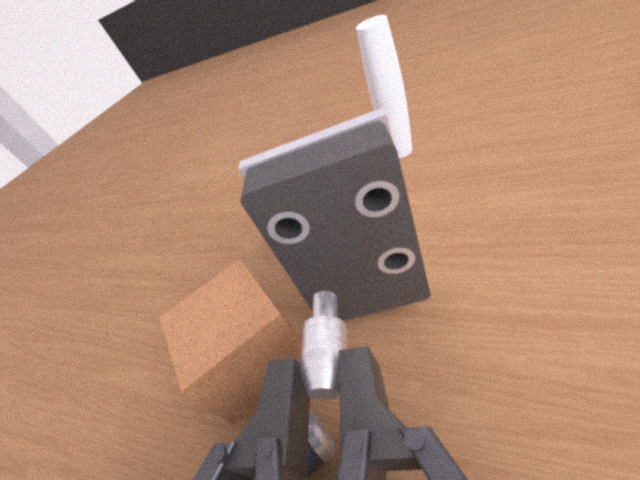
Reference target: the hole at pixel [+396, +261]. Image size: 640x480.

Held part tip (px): (325, 295)
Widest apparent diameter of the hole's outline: 26 px
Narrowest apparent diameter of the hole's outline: 17 px
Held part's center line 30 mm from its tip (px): (324, 371)
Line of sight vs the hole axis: 49 deg
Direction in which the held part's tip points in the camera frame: [0.02, -0.73, 0.68]
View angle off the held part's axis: 56 deg
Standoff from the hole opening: 0.94 cm
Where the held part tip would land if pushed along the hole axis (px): (323, 276)
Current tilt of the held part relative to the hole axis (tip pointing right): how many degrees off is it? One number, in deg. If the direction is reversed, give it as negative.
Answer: 5
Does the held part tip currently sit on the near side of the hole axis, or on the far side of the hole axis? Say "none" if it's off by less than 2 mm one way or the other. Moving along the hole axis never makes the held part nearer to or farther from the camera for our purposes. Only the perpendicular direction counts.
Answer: none
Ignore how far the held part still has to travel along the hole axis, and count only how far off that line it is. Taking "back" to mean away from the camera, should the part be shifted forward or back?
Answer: forward
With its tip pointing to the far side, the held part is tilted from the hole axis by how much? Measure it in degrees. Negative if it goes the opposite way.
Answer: -3
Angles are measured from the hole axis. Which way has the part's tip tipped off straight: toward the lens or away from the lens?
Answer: Toward the lens, by 3°.
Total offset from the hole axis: 3.01 cm
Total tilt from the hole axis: 6 deg
